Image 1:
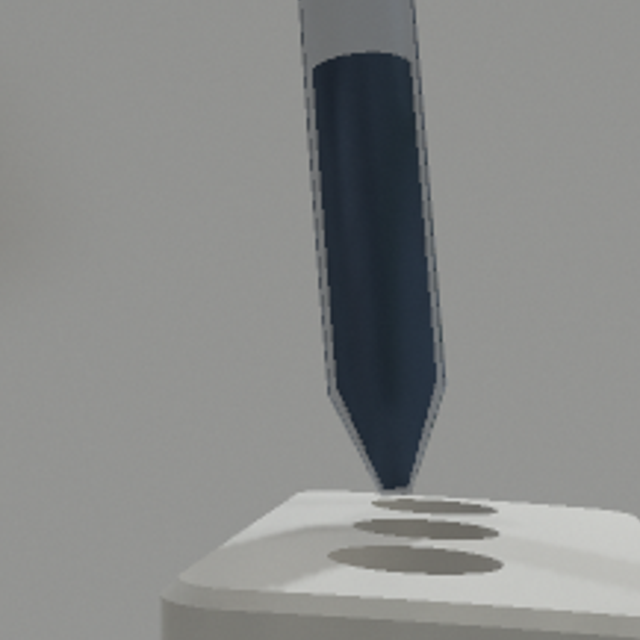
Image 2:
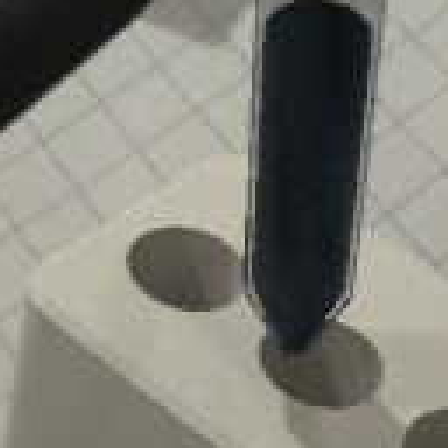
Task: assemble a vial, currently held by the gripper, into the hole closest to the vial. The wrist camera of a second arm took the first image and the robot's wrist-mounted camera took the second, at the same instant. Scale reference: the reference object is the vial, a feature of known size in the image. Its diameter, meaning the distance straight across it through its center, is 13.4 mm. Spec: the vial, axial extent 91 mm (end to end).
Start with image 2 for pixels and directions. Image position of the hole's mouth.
(321, 360)
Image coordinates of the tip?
(293, 347)
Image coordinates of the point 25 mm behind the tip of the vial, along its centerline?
(304, 207)
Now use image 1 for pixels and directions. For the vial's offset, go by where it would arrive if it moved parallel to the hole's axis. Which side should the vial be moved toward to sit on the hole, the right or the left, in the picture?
right
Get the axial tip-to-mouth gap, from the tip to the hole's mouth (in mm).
3
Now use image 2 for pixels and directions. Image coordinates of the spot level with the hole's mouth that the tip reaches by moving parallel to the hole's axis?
(288, 364)
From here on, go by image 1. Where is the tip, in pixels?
(396, 495)
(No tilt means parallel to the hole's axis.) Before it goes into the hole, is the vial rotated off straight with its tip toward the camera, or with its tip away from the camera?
It's rotated with its tip toward the camera.
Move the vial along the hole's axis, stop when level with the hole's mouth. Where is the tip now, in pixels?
(394, 523)
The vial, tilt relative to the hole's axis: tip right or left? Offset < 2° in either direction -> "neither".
Right
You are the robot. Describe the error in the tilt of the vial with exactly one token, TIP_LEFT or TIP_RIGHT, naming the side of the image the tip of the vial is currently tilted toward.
TIP_RIGHT
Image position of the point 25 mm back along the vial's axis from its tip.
(378, 278)
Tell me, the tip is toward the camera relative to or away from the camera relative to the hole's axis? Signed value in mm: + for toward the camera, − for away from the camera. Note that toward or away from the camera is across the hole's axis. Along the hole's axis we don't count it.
-3
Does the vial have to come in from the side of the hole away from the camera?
Yes
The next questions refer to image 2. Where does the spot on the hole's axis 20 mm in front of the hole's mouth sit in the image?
(360, 250)
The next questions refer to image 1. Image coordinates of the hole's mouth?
(426, 528)
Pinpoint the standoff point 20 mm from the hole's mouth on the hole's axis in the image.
(438, 348)
